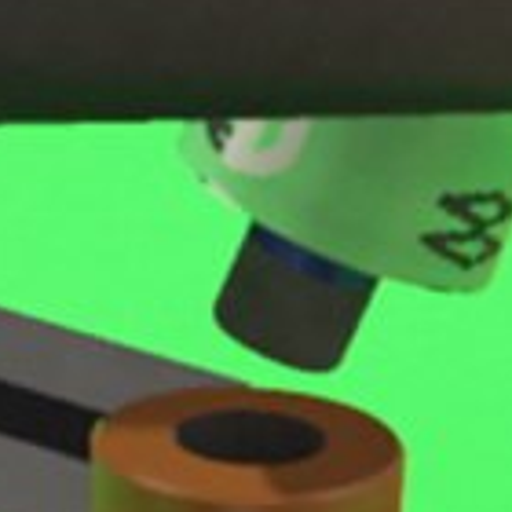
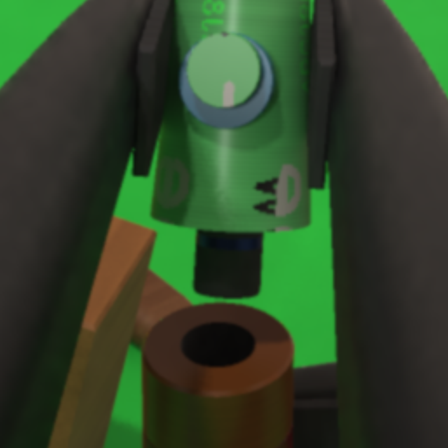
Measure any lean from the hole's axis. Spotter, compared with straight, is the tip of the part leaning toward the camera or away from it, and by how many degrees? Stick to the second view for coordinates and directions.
Toward the camera, 20°

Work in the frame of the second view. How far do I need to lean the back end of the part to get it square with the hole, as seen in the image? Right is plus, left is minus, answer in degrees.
-3°

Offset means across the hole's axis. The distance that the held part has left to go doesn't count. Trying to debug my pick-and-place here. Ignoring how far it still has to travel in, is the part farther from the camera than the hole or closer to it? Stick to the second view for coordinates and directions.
Farther

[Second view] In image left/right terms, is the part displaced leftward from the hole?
No
